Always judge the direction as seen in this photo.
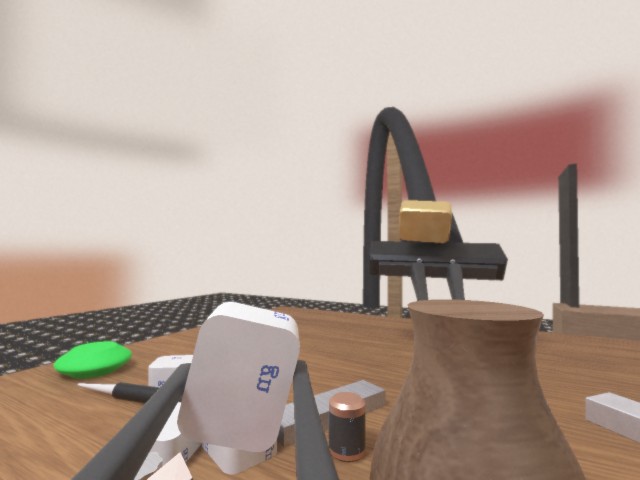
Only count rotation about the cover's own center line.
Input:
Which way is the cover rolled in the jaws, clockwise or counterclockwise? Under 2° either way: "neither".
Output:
Clockwise
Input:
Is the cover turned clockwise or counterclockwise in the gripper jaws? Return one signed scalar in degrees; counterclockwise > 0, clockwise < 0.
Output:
-14
